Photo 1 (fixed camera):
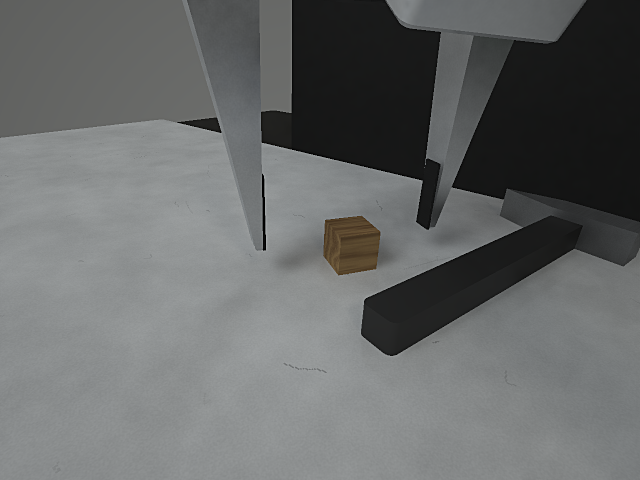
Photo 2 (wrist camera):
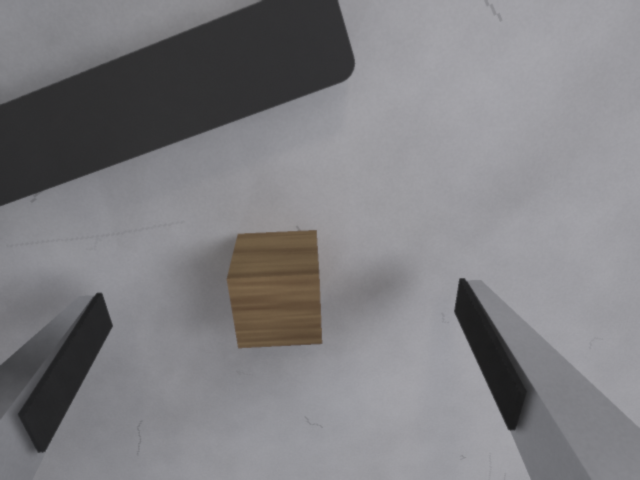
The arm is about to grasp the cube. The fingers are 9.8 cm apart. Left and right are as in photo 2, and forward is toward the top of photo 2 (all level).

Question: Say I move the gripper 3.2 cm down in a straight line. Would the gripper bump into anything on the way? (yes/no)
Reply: yes
